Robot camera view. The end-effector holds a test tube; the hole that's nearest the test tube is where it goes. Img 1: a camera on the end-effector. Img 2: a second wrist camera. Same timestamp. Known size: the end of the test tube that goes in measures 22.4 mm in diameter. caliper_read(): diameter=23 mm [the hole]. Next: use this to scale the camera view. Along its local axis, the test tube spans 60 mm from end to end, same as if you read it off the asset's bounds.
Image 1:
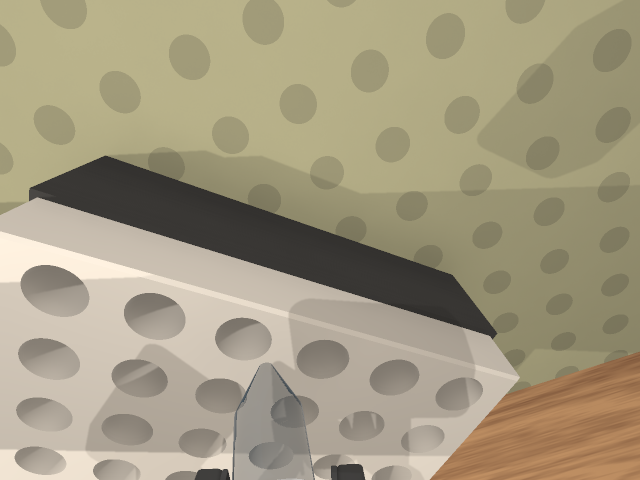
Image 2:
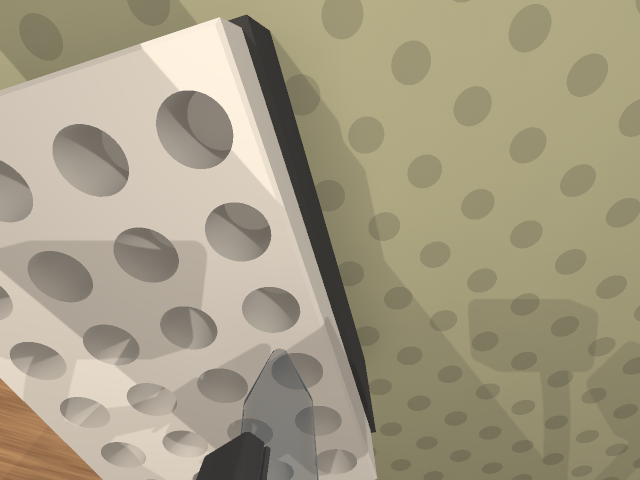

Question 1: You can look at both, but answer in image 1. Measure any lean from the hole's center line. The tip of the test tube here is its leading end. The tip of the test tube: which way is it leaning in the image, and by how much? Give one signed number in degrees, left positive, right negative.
7.6°
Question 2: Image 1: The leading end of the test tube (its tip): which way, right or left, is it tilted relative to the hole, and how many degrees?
Left, 7.6°
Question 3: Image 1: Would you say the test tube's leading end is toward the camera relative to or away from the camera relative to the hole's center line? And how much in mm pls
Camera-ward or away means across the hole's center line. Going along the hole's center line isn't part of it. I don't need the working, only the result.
0 mm
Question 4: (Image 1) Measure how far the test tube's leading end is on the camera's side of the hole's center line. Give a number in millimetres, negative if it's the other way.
0
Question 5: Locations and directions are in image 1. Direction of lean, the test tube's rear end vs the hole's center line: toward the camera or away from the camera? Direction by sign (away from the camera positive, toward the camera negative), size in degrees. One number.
-1.7
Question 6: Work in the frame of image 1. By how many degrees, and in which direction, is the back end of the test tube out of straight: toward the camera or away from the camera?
1.7°, toward the camera
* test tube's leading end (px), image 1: x=265, y=368
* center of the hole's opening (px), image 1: x=243, y=339
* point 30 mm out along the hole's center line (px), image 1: x=230, y=403
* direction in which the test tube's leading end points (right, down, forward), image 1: [-0.19, -0.43, 0.88]
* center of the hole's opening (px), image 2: x=271, y=310
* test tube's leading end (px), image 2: x=279, y=353
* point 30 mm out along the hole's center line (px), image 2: x=259, y=372
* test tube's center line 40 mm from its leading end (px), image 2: x=277, y=474
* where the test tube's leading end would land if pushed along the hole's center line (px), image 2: x=282, y=329
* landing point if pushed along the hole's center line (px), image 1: x=268, y=343
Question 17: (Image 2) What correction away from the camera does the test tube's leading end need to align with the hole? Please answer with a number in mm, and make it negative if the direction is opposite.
-9
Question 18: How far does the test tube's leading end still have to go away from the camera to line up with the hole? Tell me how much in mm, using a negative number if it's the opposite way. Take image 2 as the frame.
-9
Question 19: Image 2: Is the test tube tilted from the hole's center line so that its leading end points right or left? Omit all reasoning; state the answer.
left
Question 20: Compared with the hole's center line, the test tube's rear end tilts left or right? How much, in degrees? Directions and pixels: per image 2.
right, 5.9°
